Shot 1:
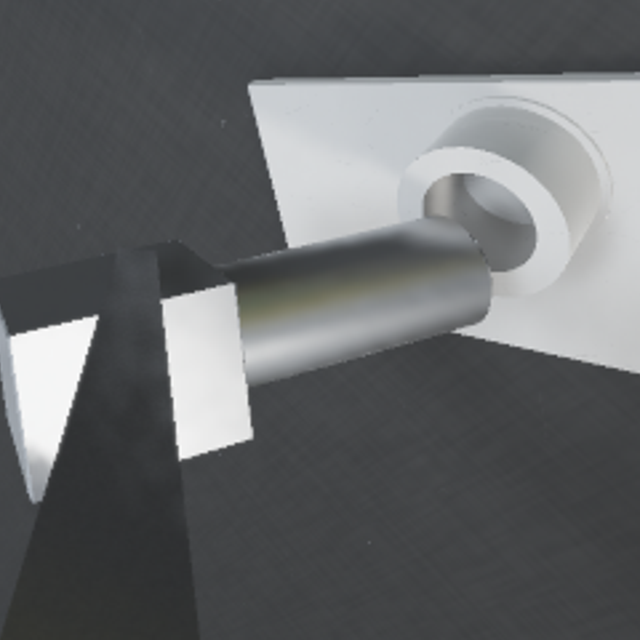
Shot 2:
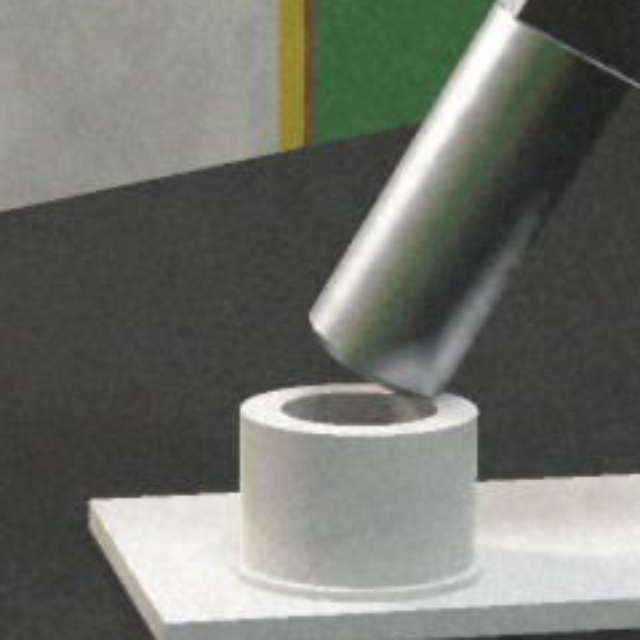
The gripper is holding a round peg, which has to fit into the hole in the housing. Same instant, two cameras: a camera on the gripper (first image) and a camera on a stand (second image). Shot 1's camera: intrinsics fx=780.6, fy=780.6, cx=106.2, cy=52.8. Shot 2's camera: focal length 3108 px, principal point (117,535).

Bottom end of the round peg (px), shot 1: (457,267)
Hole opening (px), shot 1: (476,223)
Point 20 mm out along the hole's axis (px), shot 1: (441,268)
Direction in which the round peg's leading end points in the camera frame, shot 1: [0.96, -0.15, 0.25]
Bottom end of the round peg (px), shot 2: (369,362)
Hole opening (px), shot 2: (359,408)
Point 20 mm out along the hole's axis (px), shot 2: (360,283)
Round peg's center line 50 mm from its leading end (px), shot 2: (534,93)
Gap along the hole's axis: 5.4 mm
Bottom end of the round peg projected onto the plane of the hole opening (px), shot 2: (369,396)
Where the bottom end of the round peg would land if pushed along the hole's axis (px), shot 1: (467,255)
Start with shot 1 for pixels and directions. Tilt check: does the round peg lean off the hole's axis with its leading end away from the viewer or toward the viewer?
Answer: Toward
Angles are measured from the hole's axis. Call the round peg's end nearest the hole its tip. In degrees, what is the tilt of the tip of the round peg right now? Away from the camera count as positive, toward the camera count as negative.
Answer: -10°
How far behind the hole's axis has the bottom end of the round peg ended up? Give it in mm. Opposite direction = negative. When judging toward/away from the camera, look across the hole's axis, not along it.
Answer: 9.4
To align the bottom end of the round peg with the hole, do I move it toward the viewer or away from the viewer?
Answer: Toward
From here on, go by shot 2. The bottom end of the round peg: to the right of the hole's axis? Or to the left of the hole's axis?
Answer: Right
